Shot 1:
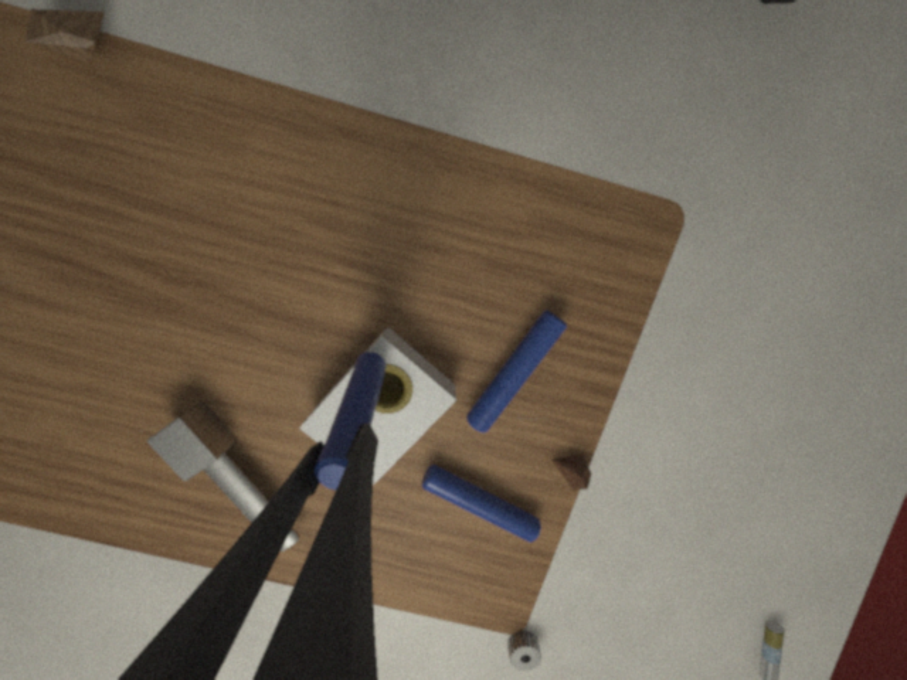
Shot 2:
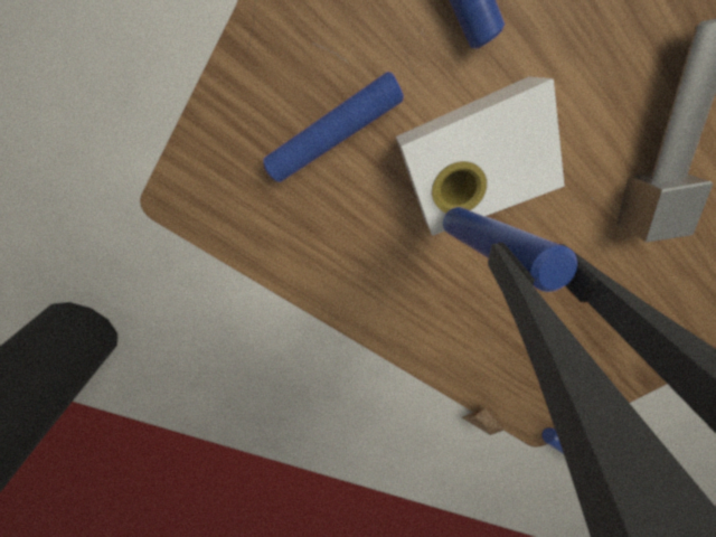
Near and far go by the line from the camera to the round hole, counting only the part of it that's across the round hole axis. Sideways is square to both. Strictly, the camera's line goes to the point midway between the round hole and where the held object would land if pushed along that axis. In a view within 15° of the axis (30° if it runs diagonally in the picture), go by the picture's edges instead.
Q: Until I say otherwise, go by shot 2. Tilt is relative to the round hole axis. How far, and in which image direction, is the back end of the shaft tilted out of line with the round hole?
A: 6° to the right
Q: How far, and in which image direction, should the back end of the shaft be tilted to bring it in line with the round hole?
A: 6° to the left
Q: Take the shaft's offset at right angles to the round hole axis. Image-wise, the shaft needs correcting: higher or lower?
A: Higher
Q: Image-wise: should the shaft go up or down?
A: Up
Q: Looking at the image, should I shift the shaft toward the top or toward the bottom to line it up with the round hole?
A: Shift it toward the top of the image.
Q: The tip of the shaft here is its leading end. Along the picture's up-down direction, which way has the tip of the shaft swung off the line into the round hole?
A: Downward
